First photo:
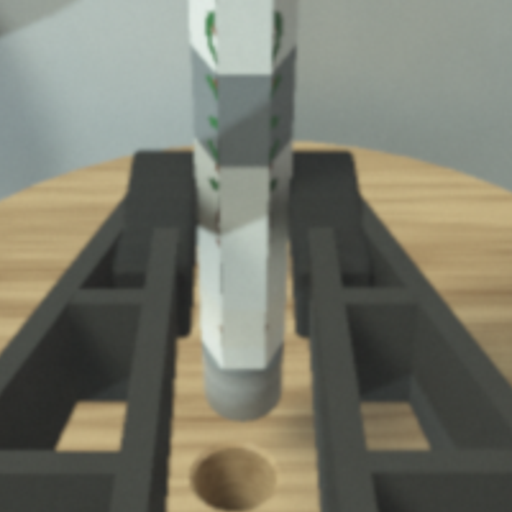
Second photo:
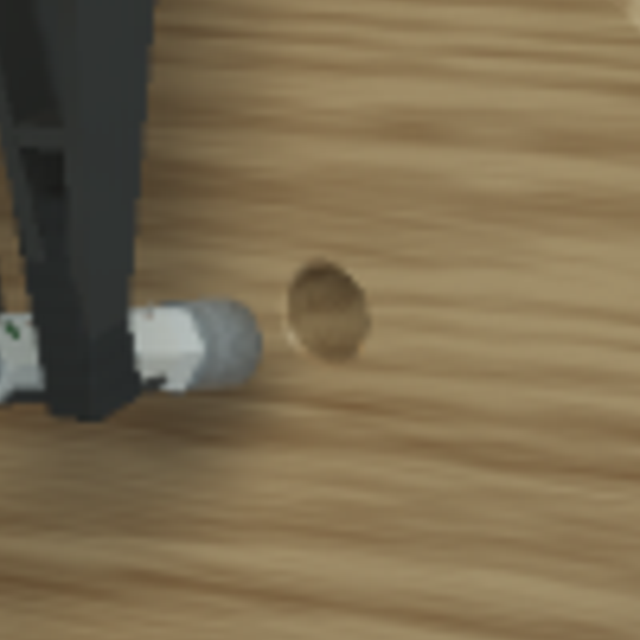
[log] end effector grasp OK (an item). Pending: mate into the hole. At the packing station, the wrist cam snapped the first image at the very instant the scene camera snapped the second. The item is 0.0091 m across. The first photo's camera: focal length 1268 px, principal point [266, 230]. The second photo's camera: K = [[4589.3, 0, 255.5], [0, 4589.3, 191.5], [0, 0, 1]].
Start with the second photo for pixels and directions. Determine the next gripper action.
Swing the item's tail end 9° toward the bottom of the picture and 3° further from the camera, pivoting on its leading end. Move the item 0.9 mm nearer to the camera. Then guide it straight in.
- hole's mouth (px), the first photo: [234, 476]
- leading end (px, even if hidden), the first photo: [243, 393]
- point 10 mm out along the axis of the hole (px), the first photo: [234, 421]
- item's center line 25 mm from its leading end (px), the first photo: [243, 253]
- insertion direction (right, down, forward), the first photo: [-0.01, 0.78, 0.63]
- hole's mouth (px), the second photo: [324, 314]
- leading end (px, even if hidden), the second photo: [231, 342]
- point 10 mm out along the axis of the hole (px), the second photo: [267, 334]
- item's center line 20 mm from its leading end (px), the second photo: [108, 351]
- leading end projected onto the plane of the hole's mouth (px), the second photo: [316, 312]
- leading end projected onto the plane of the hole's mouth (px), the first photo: [243, 476]

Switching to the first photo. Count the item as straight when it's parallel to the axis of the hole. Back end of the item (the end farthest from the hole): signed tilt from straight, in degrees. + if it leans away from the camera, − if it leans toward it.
-9°
